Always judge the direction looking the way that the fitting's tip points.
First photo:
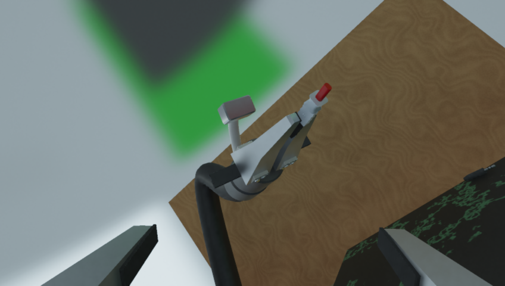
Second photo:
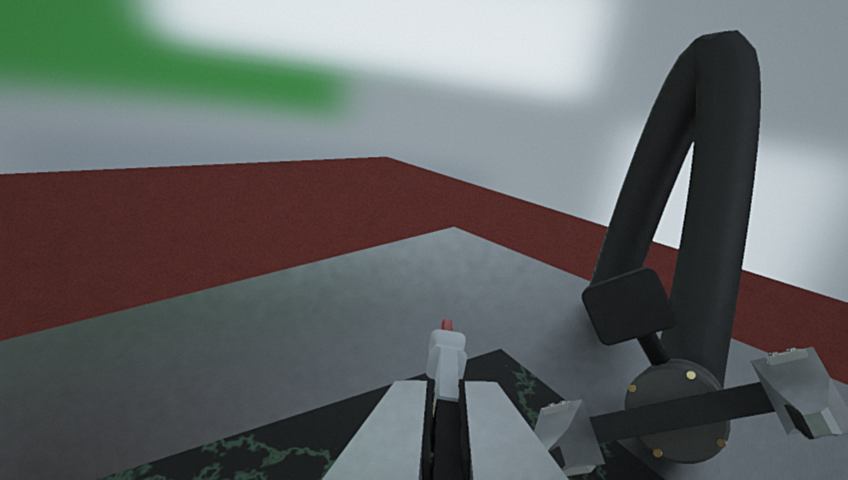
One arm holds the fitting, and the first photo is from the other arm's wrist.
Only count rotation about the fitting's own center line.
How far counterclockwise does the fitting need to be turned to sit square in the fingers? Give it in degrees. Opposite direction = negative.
9.2
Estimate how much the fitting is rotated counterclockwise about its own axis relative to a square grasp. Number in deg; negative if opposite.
-9.2
